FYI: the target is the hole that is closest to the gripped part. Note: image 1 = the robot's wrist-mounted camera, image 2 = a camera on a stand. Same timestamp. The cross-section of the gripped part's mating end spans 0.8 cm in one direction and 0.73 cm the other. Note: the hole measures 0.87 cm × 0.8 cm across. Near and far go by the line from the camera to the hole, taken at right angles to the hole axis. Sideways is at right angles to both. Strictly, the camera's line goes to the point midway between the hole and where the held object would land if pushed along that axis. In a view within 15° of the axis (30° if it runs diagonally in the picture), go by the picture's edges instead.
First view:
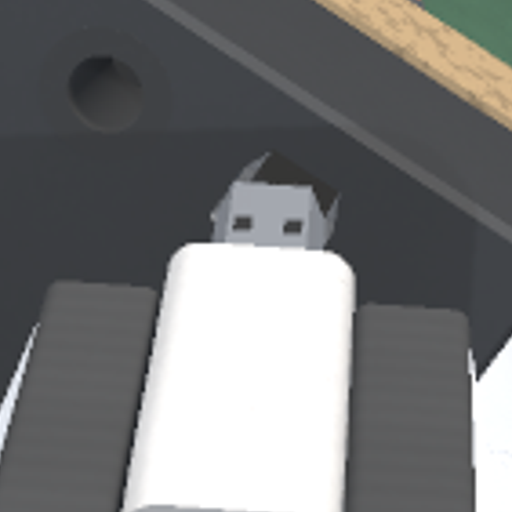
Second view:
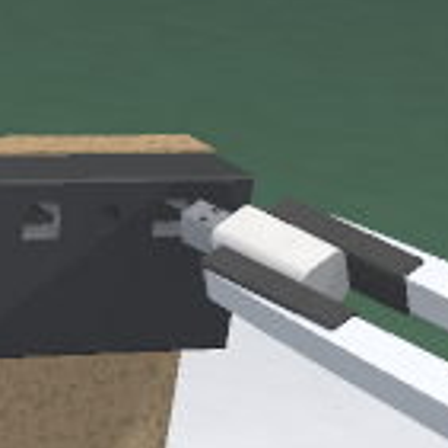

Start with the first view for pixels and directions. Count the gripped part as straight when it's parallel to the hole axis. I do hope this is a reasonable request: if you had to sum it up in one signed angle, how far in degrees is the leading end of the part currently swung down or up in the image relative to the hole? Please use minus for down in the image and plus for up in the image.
+10°
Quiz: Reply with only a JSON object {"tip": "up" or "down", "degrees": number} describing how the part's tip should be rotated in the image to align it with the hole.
{"tip": "down", "degrees": 10}
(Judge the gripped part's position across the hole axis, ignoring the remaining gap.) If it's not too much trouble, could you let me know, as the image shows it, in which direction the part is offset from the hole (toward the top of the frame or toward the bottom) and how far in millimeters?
Toward the top of the frame, 2 mm
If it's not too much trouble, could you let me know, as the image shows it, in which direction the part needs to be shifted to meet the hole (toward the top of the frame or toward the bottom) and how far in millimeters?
Toward the bottom of the frame, 2 mm
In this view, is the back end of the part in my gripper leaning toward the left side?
No
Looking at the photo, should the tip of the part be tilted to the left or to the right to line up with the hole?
To the right.
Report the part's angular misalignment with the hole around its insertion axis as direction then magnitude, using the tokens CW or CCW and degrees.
CCW 27
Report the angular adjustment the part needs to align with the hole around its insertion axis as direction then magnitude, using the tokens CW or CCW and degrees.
CW 27
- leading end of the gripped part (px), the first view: x=270, y=225
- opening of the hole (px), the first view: x=280, y=210
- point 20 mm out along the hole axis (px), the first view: x=212, y=315
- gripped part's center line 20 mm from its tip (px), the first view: x=250, y=391
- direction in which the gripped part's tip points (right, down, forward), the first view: [0.06, -0.51, 0.86]
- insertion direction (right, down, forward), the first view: [0.23, -0.33, 0.91]
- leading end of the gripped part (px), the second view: x=192, y=218
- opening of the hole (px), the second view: x=171, y=217
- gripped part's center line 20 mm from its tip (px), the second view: x=260, y=252
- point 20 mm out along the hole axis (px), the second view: x=221, y=246
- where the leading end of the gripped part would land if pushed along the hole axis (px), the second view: x=173, y=207
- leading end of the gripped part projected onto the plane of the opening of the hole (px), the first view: x=295, y=187
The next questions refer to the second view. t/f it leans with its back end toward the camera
false
